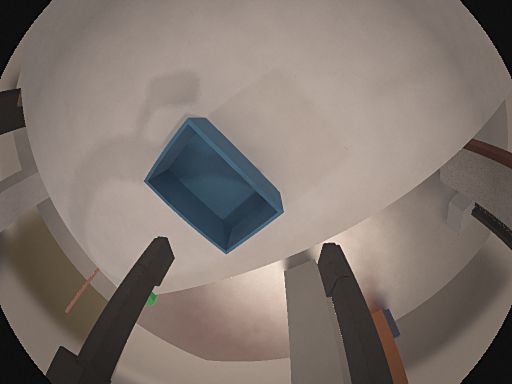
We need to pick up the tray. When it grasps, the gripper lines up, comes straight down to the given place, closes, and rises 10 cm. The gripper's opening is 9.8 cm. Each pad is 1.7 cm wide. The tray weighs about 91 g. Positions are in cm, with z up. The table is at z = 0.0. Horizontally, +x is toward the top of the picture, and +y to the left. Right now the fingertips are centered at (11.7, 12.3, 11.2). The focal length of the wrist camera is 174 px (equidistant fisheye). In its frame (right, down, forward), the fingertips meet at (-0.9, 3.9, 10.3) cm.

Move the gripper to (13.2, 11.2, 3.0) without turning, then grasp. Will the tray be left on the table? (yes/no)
no

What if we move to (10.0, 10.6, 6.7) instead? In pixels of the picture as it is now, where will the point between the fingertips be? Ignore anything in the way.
(267, 234)

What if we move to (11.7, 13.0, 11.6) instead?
(229, 259)

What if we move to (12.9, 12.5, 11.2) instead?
(237, 240)

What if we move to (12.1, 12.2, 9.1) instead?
(246, 230)
